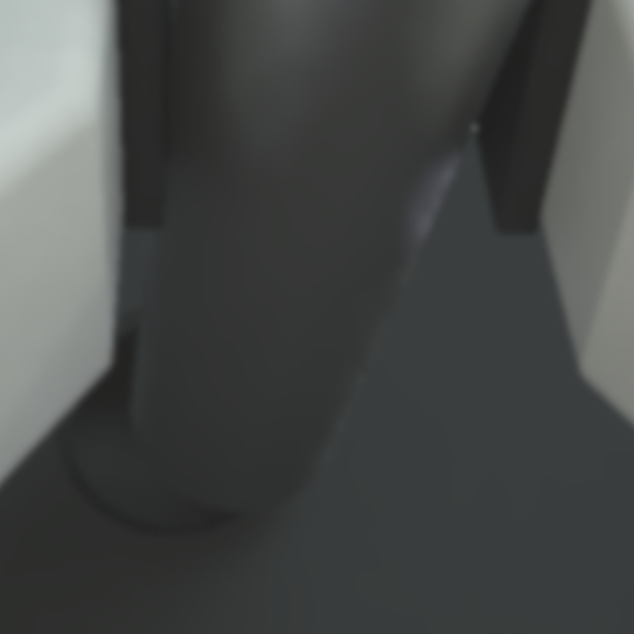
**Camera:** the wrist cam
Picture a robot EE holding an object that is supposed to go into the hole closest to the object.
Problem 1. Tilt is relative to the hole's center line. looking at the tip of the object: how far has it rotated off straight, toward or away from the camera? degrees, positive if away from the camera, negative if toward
-3°

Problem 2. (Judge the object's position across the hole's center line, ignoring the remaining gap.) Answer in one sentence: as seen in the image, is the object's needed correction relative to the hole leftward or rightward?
Its needed correction is leftward.

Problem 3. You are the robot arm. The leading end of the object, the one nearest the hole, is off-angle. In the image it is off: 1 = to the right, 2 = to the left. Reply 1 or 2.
2

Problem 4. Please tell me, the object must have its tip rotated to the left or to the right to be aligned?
To the right.

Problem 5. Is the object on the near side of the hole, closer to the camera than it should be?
Yes

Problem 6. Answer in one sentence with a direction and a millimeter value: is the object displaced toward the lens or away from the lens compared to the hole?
It is displaced 2 mm toward the lens.

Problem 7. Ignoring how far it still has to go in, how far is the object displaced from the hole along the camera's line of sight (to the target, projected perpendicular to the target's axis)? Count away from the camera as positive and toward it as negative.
-2 mm
